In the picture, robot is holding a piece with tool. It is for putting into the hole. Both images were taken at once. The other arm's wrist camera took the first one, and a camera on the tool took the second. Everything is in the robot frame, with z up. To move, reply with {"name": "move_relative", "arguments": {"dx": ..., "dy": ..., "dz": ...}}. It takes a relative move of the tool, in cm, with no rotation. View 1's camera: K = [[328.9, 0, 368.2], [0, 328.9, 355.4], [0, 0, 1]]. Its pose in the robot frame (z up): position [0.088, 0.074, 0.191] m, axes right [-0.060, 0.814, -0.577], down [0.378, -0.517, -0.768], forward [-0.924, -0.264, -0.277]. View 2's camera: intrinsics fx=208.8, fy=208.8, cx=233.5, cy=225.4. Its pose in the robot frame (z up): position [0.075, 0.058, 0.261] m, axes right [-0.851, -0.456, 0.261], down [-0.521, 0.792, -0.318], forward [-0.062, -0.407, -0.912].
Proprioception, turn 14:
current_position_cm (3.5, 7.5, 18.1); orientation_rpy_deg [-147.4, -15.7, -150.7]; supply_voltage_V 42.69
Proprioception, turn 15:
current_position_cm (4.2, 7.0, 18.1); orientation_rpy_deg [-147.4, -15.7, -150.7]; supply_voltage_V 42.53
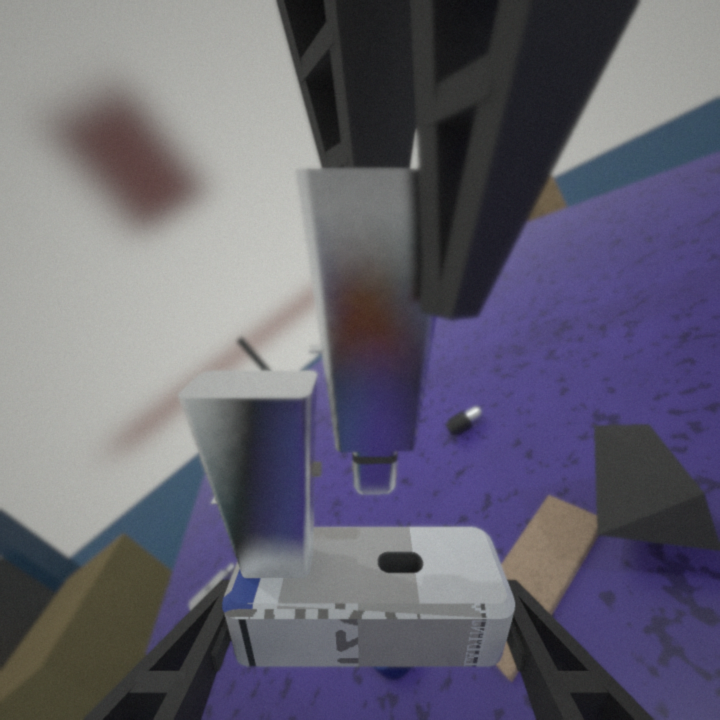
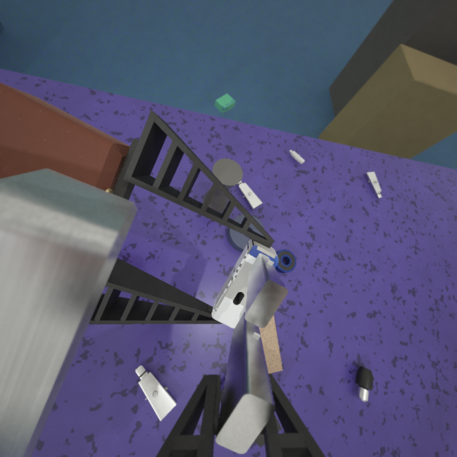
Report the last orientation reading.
[-147.4, -15.7, -150.7]
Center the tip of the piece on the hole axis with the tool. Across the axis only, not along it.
{"name": "move_relative", "arguments": {"dx": 0.1, "dy": 0.4, "dz": -0.3}}
